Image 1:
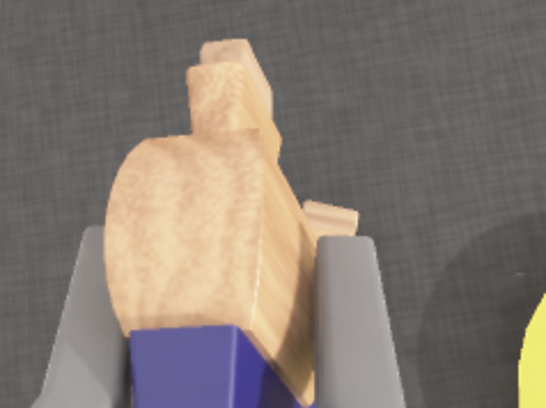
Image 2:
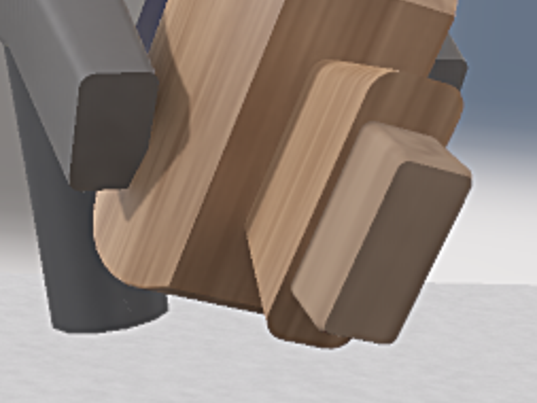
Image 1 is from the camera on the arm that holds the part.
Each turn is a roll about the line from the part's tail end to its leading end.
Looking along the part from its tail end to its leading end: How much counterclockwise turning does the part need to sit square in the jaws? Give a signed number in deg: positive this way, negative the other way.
-17.0
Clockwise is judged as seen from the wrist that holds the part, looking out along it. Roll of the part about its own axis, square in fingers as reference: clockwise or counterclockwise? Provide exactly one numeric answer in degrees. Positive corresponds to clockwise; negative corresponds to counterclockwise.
-17.0
